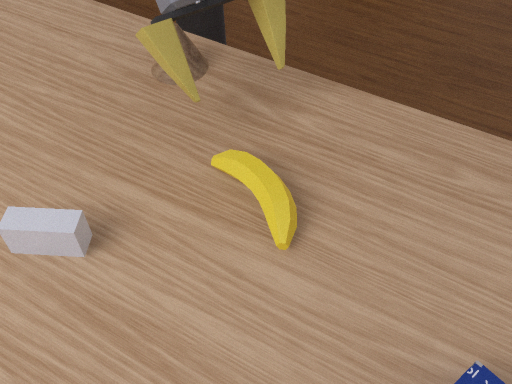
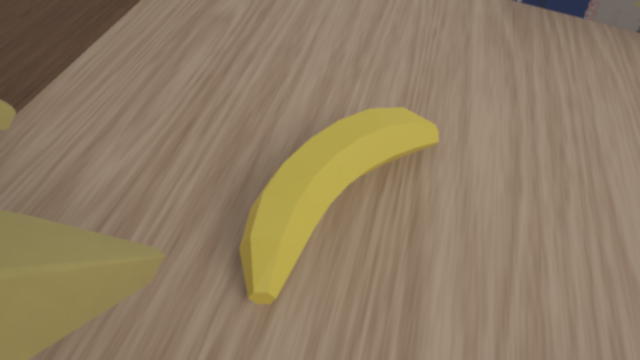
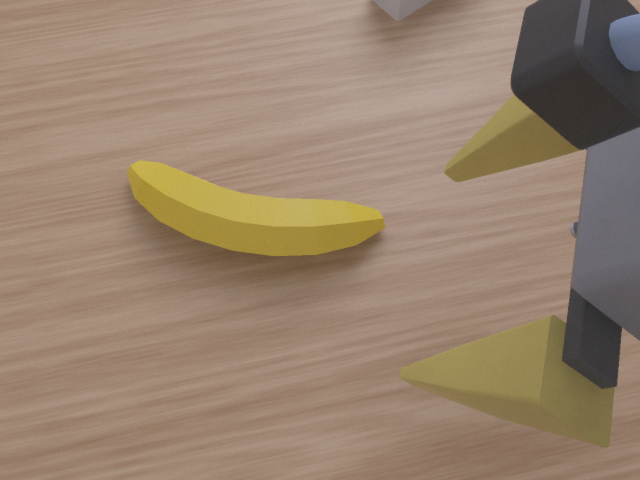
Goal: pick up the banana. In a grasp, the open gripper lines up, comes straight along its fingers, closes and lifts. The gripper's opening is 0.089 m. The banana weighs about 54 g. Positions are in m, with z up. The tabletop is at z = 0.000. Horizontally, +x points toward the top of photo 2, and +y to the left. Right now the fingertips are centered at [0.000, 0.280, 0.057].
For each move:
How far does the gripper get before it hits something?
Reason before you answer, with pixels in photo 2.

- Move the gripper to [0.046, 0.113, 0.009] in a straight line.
Path of the gripper's tip: [72, 181] to [515, 171]
Height above the table: 0.057 m to 0.009 m
After 0.123 m, a finger hits the banana at [322, 133].
Answer: About 0.123 m
